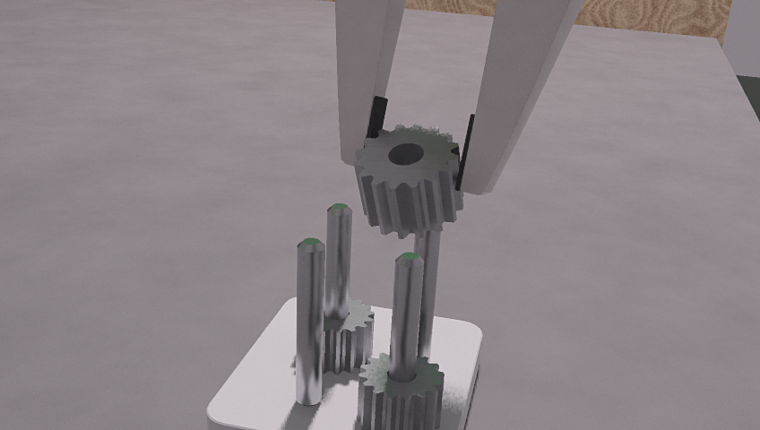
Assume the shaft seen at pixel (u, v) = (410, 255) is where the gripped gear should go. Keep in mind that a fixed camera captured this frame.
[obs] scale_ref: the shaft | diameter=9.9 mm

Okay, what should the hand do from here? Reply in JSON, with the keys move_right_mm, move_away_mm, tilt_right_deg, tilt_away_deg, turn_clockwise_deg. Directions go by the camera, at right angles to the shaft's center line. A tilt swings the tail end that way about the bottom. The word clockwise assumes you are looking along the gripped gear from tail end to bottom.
{"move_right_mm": 0.0, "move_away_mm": 16.5, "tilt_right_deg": 10, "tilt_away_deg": 20, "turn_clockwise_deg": 0}
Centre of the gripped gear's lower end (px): (413, 204)
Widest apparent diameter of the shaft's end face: 17 px
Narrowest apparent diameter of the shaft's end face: 7 px
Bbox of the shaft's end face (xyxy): [401, 252, 418, 259]
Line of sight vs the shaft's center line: 65°
